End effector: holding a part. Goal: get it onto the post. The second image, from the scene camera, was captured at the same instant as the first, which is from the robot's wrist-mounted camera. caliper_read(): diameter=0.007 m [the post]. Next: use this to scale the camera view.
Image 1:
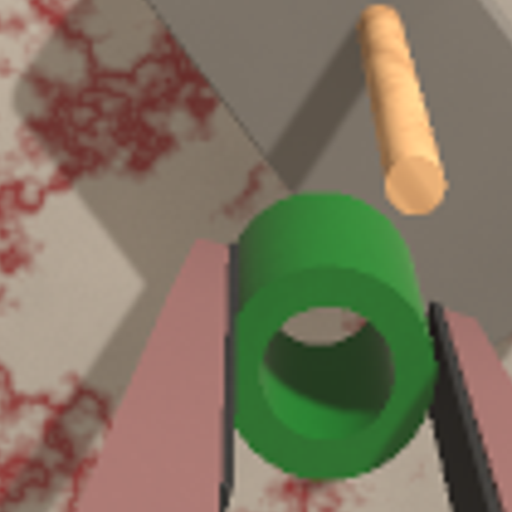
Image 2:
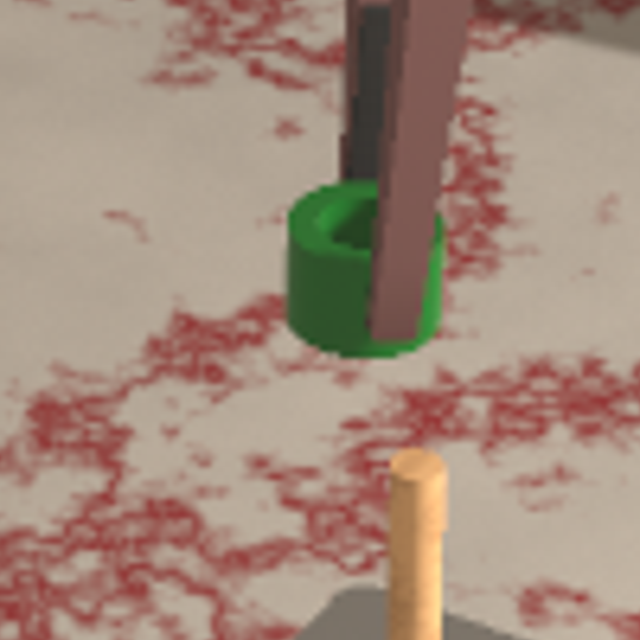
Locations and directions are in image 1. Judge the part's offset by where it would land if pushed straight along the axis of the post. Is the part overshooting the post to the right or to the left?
left
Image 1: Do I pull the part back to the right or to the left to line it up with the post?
right
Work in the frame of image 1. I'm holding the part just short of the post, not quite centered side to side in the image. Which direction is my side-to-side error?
Leftward.
